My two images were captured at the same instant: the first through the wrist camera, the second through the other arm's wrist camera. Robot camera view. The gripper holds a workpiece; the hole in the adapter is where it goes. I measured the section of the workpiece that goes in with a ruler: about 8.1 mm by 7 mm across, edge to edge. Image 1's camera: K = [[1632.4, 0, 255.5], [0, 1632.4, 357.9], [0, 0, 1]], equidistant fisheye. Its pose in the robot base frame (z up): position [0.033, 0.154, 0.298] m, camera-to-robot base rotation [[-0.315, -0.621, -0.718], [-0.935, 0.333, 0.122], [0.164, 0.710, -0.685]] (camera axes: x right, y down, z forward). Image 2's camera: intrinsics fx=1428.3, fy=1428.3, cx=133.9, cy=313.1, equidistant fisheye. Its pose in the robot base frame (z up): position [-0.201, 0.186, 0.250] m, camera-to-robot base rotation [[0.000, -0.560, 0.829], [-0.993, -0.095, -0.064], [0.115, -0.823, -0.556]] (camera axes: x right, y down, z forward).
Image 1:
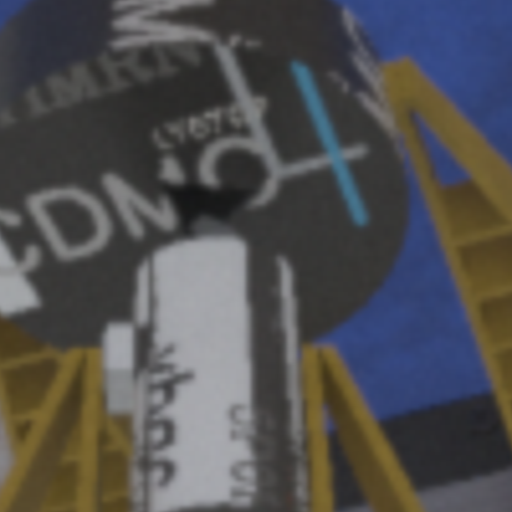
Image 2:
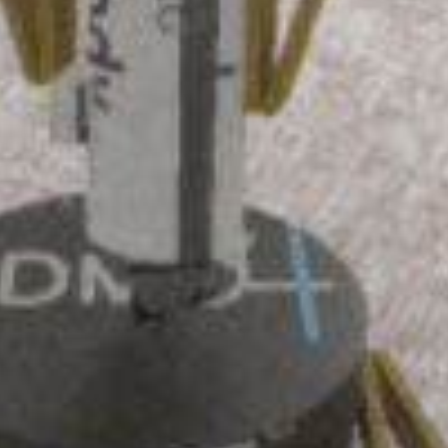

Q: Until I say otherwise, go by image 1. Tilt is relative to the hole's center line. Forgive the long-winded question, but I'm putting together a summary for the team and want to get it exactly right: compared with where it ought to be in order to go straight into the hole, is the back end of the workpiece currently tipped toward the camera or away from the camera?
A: Toward

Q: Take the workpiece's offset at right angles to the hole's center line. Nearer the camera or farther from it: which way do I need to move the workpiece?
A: Nearer the camera.

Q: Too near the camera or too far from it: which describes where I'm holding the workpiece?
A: Too far from it.

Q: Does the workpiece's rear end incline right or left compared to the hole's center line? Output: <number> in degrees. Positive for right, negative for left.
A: -1.2

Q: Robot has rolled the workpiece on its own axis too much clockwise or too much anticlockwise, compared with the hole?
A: clockwise

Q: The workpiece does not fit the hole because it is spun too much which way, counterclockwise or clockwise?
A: clockwise
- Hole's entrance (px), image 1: [204, 208]
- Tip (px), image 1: [213, 228]
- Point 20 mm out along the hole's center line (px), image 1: [212, 351]
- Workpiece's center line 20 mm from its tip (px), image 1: [216, 361]
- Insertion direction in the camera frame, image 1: [-0.06, -0.74, 0.67]
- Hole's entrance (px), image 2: [162, 295]
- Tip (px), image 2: [162, 307]
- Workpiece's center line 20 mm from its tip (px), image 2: [164, 124]
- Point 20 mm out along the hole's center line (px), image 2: [164, 121]
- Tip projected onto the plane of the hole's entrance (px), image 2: [162, 310]
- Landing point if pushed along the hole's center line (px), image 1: [213, 226]

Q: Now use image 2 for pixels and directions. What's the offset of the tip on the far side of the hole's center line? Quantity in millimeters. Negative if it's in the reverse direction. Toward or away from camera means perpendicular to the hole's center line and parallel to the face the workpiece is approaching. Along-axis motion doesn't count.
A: -2.7

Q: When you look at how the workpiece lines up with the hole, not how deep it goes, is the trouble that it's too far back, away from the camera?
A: No
